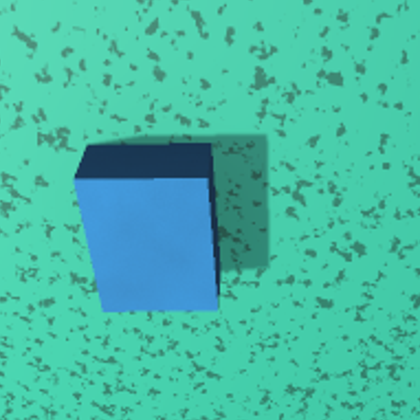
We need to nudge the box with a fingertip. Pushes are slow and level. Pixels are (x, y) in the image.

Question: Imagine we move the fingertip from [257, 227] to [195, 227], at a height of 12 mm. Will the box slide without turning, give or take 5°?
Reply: Yes

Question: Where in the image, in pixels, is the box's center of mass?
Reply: [155, 230]

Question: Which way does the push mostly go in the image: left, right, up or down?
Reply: left
